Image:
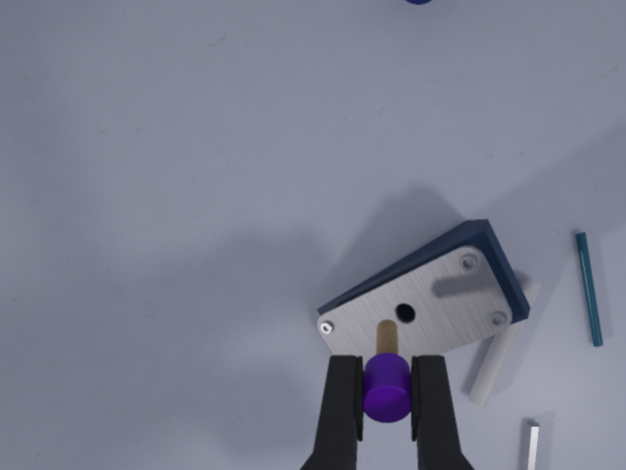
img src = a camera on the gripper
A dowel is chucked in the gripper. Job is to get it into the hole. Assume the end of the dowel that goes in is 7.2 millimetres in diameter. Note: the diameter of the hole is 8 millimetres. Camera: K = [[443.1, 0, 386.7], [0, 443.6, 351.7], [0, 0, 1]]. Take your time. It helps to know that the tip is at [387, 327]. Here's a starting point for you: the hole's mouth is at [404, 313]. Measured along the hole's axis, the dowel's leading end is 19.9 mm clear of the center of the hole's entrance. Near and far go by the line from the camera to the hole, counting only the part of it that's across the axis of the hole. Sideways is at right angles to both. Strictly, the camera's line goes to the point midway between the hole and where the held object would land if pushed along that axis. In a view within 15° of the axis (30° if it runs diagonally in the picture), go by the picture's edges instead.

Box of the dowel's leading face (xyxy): [379, 320, 394, 333]
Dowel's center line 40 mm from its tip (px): [387, 404]
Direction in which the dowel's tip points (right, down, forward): [0.00, -0.57, 0.82]
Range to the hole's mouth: 17.2 cm
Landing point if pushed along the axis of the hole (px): [406, 304]
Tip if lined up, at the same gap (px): [386, 337]
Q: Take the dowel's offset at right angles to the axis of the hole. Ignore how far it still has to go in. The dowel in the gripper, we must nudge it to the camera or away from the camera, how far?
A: Away from the camera, 3.7 mm.
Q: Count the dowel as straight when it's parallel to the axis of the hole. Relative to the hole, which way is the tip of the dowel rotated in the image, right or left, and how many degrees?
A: Left, 20 degrees
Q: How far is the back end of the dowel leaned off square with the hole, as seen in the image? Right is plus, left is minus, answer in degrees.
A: 20°
